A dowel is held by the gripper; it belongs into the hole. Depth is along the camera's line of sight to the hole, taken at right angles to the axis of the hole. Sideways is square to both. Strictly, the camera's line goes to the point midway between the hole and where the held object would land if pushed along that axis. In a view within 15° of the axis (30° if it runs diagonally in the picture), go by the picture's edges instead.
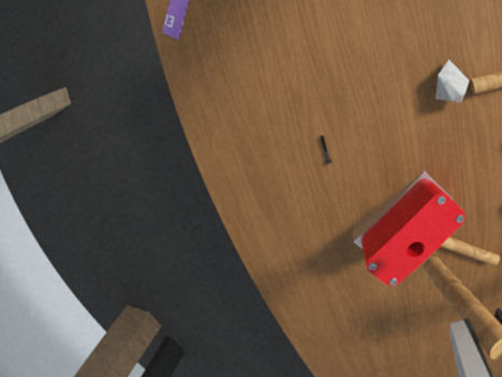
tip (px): (432, 265)
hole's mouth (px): (415, 250)
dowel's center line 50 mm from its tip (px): (471, 311)
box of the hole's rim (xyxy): [407, 242, 424, 257]
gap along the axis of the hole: 38.8 mm
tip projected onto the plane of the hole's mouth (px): (414, 234)
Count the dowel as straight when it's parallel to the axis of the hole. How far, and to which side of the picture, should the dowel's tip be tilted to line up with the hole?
5° to the right
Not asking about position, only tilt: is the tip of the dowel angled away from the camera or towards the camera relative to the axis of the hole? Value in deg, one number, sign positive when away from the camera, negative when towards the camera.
5
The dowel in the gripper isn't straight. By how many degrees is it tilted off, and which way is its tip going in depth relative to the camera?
5°, tip away from the camera
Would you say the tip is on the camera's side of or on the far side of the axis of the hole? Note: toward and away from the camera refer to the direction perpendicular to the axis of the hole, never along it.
camera's side
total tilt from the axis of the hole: 8°
